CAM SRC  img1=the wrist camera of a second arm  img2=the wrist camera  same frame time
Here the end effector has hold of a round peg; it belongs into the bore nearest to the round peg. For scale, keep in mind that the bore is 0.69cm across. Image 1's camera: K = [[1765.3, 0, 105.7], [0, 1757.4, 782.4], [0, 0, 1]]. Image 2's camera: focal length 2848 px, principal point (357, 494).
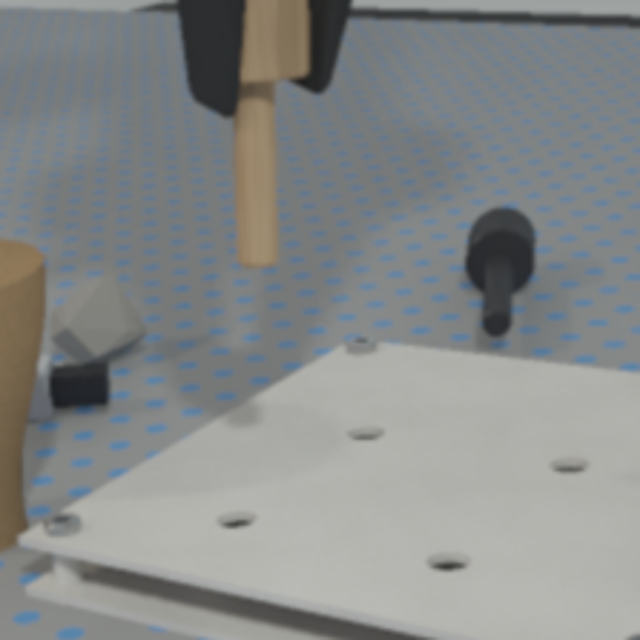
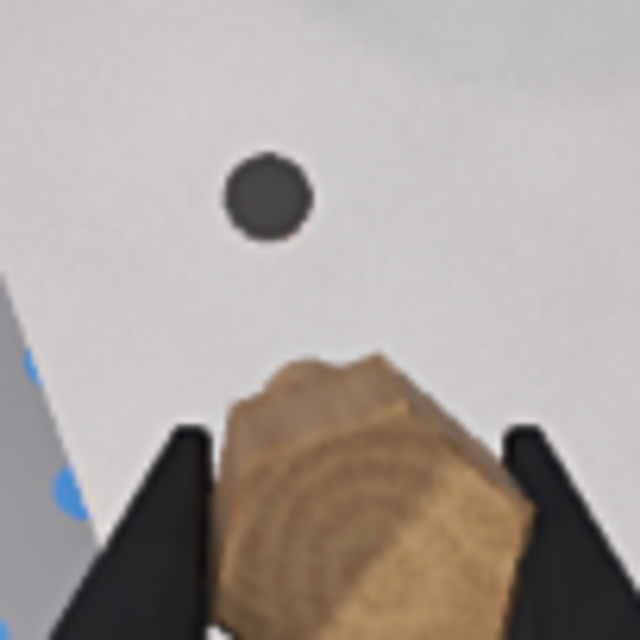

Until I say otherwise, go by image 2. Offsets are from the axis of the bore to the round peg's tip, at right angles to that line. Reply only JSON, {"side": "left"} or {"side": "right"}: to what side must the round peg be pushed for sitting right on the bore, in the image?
{"side": "left"}
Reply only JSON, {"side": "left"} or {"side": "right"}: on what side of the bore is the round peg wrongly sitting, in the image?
{"side": "right"}
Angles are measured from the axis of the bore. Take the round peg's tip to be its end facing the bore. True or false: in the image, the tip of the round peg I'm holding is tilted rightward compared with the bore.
False
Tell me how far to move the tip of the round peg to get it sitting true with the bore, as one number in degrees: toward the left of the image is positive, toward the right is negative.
-5°
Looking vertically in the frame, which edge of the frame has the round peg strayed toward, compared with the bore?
The bottom edge
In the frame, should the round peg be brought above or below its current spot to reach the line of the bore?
Above
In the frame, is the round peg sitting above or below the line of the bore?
Below
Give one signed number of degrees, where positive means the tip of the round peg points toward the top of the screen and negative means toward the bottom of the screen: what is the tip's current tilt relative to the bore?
-3
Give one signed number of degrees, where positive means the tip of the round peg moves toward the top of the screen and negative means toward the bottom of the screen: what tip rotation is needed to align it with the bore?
3
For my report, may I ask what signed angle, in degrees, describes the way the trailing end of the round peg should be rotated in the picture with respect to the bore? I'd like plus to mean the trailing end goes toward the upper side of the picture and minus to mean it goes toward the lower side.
-3°
